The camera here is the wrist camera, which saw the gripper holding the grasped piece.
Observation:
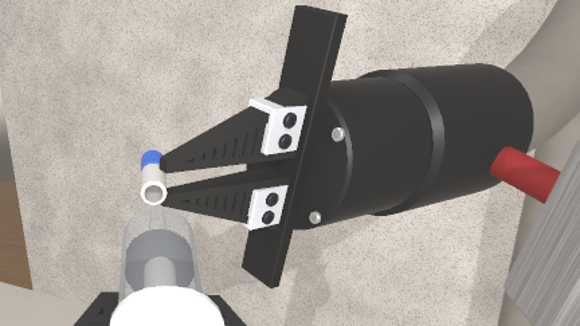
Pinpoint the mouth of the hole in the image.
(153, 193)

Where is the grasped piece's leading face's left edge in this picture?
(150, 212)

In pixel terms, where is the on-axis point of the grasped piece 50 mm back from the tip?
(160, 298)

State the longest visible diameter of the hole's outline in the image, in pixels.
19 px

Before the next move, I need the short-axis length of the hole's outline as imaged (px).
17 px

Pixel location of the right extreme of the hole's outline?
(163, 193)

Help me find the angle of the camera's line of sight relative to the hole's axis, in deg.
24°

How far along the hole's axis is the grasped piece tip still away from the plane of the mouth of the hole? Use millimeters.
11.6 mm

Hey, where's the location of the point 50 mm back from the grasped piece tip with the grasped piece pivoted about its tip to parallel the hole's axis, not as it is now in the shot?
(160, 298)

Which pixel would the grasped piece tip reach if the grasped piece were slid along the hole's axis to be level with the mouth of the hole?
(156, 197)

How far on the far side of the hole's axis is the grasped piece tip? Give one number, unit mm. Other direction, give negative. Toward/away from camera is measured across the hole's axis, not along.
1.4
